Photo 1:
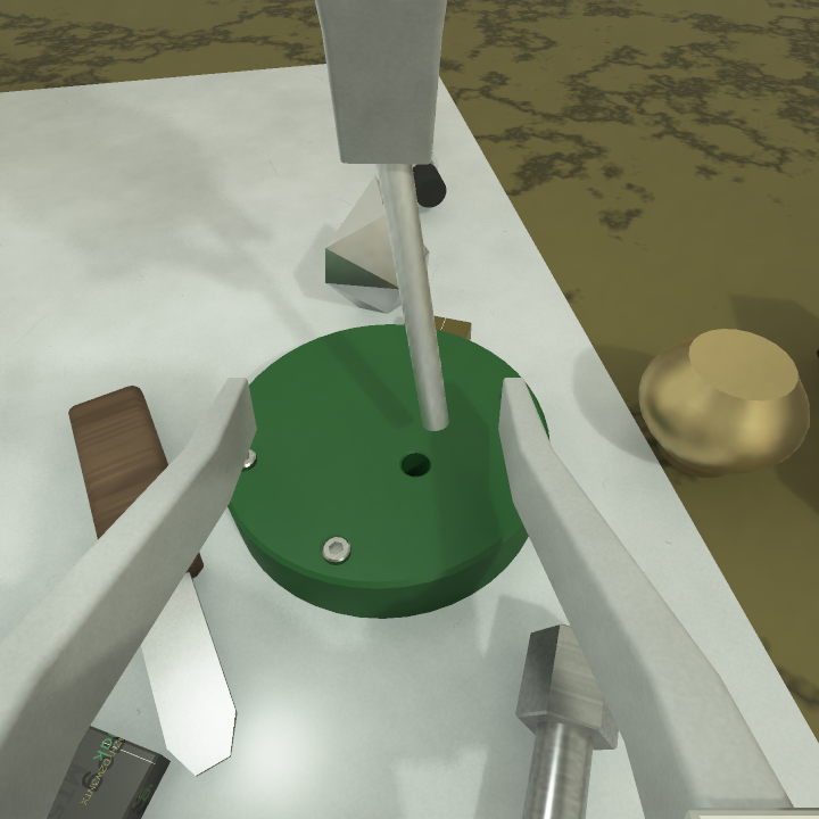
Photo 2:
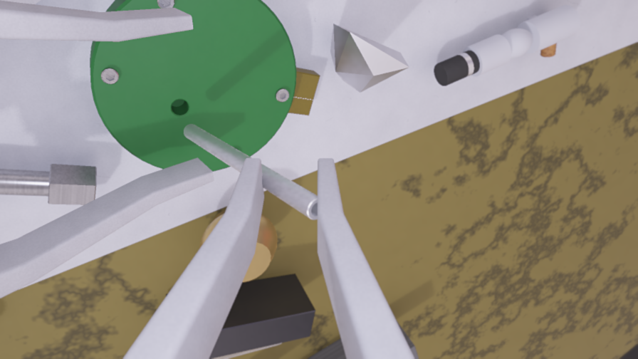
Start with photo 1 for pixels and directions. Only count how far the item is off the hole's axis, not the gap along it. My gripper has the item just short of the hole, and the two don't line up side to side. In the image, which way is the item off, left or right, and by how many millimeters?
Right, 5.4 mm
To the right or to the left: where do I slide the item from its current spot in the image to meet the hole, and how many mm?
To the left, 5.4 mm
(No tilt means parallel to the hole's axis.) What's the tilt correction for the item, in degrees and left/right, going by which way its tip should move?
8° left
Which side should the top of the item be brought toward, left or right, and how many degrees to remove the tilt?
Right, 8°
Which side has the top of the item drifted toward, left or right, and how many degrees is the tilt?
Left, 8°
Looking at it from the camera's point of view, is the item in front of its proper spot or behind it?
behind
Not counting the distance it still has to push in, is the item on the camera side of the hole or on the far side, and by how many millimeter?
On the far side, 1.3 mm.
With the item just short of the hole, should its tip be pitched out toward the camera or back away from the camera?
Back away from the camera
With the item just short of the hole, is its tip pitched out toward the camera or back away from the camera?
Out toward the camera
